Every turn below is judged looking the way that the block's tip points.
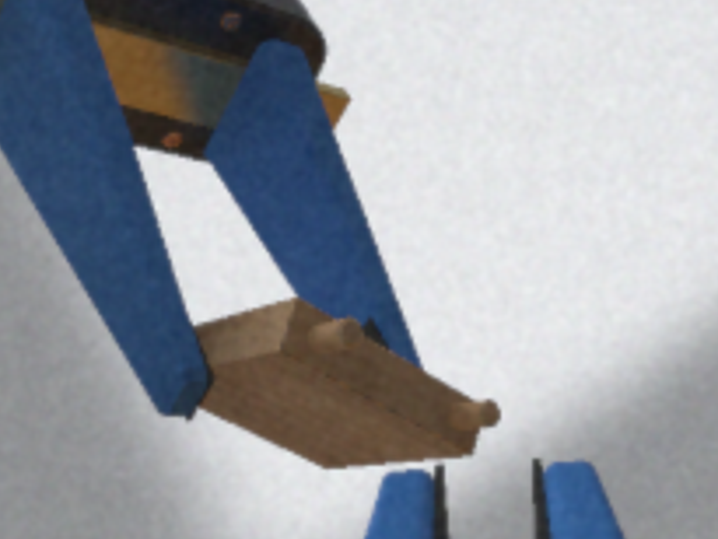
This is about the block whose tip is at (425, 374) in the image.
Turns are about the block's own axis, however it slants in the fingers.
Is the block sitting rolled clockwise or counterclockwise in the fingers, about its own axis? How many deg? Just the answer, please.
counterclockwise, 20 deg

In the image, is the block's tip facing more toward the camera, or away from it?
toward
